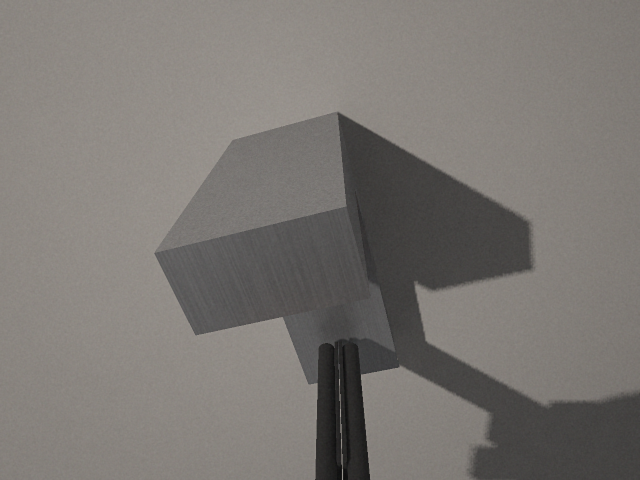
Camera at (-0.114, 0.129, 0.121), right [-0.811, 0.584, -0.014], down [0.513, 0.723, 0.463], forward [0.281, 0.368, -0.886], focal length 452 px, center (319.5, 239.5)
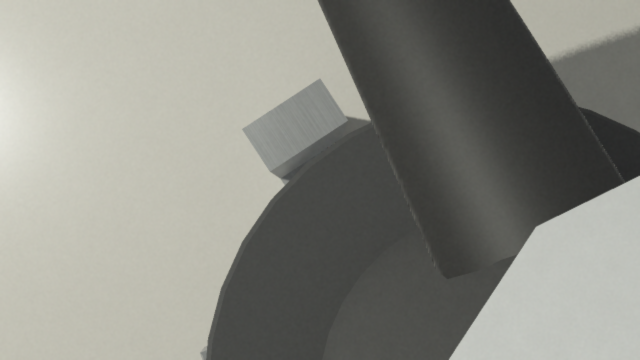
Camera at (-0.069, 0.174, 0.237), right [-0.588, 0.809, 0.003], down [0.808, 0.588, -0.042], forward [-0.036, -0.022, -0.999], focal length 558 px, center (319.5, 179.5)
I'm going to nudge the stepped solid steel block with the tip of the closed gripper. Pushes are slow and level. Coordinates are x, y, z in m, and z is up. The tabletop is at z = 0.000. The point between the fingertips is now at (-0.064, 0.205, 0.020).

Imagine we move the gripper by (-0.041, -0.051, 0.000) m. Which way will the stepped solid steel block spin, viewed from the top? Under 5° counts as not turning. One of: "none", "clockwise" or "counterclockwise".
counterclockwise

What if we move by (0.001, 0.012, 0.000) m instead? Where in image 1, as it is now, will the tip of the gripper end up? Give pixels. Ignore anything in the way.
(358, 380)

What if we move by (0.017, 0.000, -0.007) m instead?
(293, 364)

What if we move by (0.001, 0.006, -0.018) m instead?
(345, 330)
